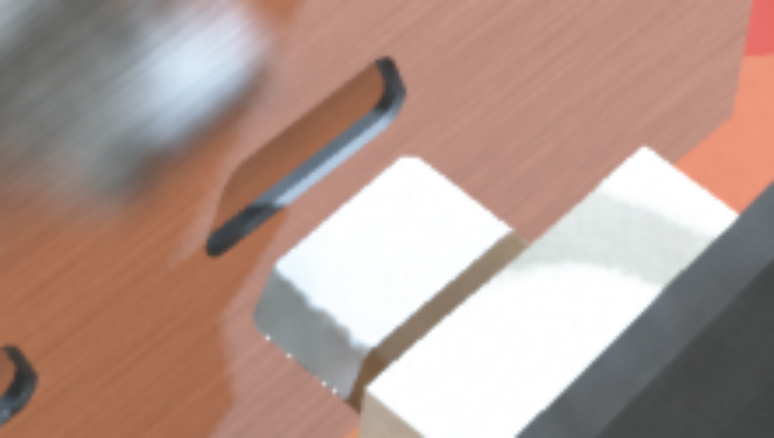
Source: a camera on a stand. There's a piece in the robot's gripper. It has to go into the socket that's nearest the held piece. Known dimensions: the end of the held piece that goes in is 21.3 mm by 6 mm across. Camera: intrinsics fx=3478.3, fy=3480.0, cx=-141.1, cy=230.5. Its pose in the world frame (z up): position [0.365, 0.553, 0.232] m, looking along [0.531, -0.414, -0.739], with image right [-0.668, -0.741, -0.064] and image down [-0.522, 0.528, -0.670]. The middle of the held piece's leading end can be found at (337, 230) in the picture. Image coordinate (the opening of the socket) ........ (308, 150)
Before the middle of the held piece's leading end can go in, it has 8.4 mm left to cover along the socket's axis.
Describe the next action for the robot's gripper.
Swing the piece's tail end 3° up in the image and 4° toward the camera, pivoting on its tip. Twist it 4° clockwise, as seen from its tail end. Move the piece 4.2 mm up in the image and 3.9 mm away from the camera. Then push it straight in.
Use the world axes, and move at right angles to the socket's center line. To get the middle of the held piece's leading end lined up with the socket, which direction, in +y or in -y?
-y
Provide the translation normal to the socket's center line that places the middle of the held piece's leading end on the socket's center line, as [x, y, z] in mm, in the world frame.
[0.1, -5.7, -0.7]
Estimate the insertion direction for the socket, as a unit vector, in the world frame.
[1.00, 0.01, 0.00]
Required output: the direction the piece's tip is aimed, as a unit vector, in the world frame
[1.00, 0.01, 0.10]
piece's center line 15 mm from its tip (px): (473, 337)
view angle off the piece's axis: 69°
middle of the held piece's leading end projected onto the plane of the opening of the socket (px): (263, 179)
